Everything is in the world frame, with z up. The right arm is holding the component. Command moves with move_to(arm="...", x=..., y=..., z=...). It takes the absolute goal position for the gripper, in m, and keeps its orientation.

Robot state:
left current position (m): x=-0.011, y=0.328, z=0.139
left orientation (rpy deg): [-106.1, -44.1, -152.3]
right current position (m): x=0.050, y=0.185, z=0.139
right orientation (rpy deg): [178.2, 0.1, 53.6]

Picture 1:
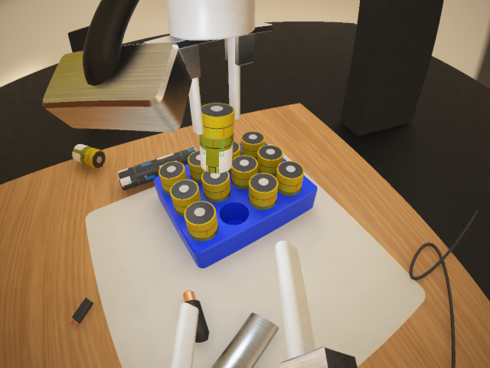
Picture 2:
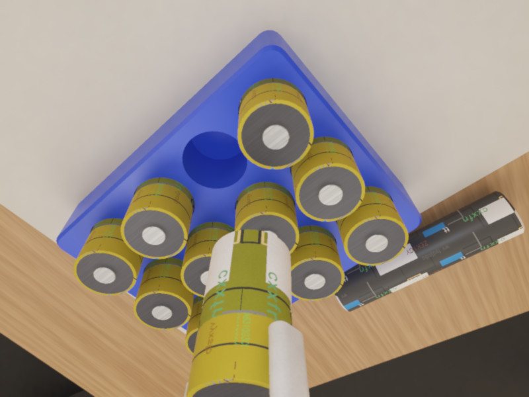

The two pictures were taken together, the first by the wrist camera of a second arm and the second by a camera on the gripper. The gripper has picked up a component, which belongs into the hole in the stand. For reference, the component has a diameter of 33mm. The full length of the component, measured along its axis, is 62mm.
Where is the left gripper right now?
x=-0.011, y=0.328, z=0.139

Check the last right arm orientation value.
[178.2, 0.1, 53.6]

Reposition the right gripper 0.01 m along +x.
move_to(arm="right", x=0.060, y=0.185, z=0.139)

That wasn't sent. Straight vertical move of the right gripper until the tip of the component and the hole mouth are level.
move_to(arm="right", x=0.050, y=0.185, z=0.080)
